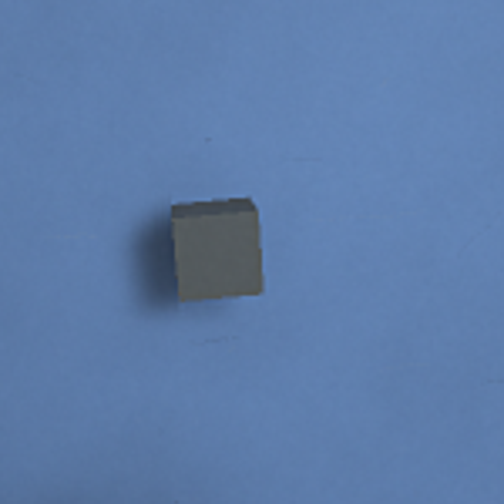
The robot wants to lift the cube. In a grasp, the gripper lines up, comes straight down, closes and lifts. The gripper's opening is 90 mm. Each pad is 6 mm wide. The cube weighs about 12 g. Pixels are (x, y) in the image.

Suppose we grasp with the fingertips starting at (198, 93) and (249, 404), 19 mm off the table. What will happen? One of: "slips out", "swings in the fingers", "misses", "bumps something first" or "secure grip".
secure grip
